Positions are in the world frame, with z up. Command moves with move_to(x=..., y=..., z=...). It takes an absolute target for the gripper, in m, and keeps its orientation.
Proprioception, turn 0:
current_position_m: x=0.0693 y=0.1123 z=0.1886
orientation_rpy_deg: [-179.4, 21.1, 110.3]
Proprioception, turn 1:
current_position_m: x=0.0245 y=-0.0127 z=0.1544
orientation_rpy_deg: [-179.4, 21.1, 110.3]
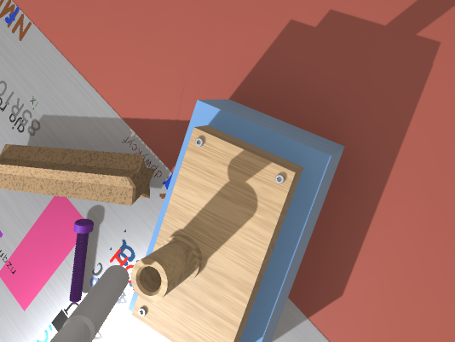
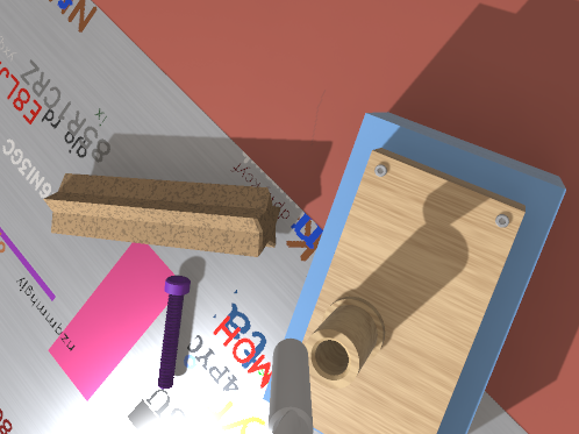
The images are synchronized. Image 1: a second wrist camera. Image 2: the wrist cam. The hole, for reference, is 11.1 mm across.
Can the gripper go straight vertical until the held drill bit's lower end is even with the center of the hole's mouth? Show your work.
Now at x=0.0245 y=-0.0127 z=0.1544
Move by x=0.0000 y=0.0000 z=-0.0076
x: 0.0245 + 0.0000 = 0.0245
y: -0.0127 + 0.0000 = -0.0127
z: 0.1544 - 0.0076 = 0.1468
Answer: move_to(x=0.0245, y=-0.0127, z=0.1468)

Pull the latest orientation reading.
[-179.4, 21.1, 110.3]
